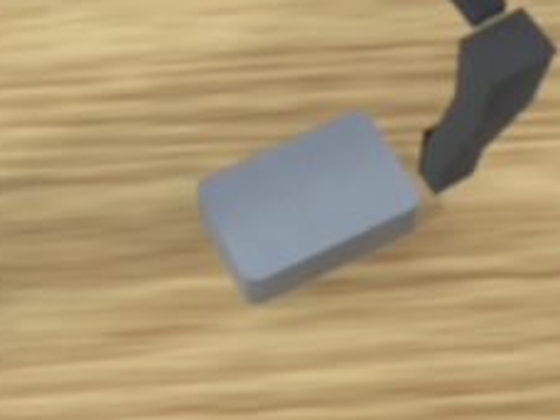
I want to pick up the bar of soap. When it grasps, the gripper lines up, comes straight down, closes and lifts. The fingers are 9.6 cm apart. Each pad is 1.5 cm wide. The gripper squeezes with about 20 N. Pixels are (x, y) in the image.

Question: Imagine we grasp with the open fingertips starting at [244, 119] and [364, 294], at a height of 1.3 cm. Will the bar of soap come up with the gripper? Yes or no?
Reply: Yes
